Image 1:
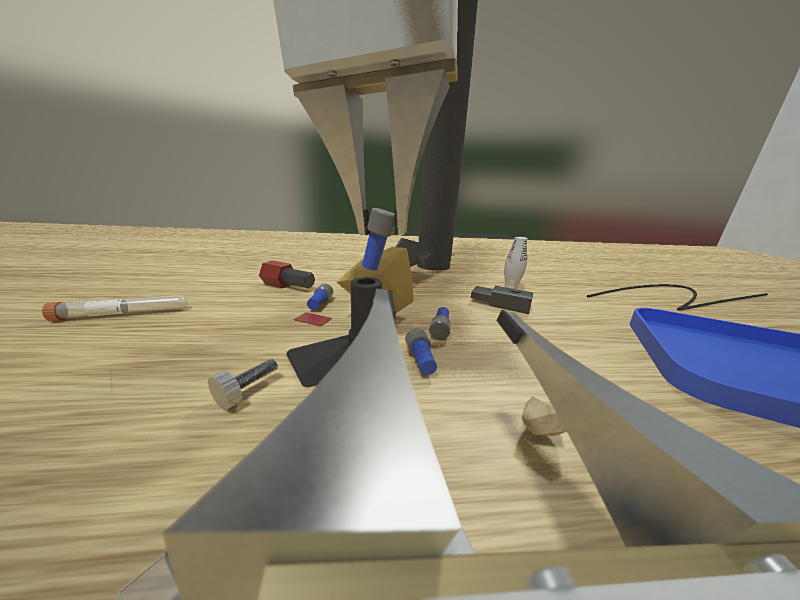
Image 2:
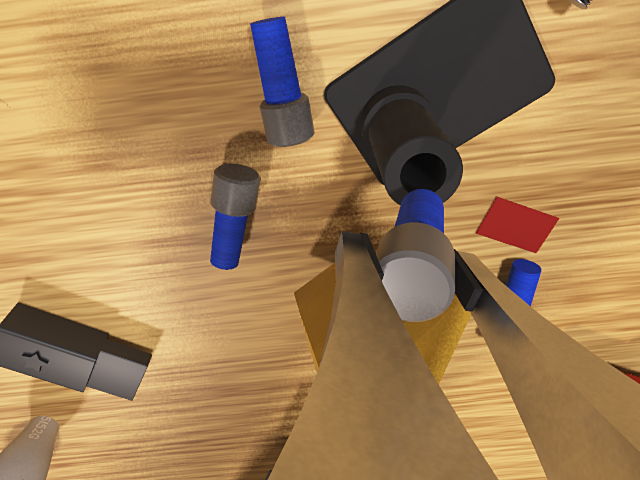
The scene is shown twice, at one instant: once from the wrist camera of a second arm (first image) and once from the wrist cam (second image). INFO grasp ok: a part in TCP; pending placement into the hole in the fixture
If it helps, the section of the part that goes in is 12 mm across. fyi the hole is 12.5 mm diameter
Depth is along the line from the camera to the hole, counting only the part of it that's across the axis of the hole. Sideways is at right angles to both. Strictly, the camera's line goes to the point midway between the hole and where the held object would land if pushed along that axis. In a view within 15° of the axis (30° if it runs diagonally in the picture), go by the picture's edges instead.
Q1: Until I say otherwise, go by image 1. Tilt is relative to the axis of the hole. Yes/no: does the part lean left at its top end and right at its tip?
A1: no
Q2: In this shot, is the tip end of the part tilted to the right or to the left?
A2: It's tilted to the left.
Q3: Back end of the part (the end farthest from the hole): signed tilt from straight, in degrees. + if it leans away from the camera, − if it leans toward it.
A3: -2°
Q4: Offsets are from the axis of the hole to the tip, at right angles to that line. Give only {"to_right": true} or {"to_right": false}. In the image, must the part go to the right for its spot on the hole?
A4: {"to_right": false}
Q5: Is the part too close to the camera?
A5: No.
